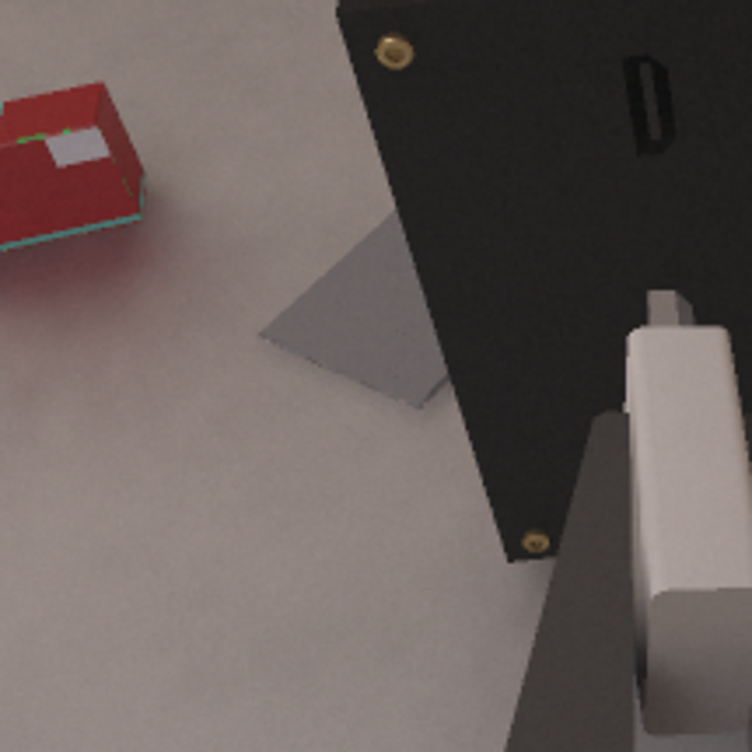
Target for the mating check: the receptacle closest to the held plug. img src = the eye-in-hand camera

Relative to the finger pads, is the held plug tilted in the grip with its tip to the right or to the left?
left
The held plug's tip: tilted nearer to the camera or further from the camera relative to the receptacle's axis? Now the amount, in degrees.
4° further
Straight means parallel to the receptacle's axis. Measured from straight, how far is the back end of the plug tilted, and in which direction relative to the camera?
4°, toward the camera
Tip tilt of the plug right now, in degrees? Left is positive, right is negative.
+2°
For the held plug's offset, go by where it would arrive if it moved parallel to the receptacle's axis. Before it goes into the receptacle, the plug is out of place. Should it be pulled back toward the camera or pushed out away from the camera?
Pulled back
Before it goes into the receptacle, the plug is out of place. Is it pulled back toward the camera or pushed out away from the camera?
Pushed out
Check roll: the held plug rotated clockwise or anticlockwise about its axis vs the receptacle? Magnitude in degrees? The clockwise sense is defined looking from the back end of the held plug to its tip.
9° clockwise
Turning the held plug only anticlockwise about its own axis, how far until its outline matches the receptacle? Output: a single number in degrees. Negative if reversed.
9
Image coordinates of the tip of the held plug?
(667,341)
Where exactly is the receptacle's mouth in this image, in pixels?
(650,106)
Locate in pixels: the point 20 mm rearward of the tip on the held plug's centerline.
(682,484)
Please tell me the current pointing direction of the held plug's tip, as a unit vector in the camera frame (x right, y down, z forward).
[-0.09, -0.60, 0.80]
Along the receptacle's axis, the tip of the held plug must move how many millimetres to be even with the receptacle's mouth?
34.7 mm
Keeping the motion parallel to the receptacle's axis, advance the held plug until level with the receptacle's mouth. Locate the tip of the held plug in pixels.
(653,136)
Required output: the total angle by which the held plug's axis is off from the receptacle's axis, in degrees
4
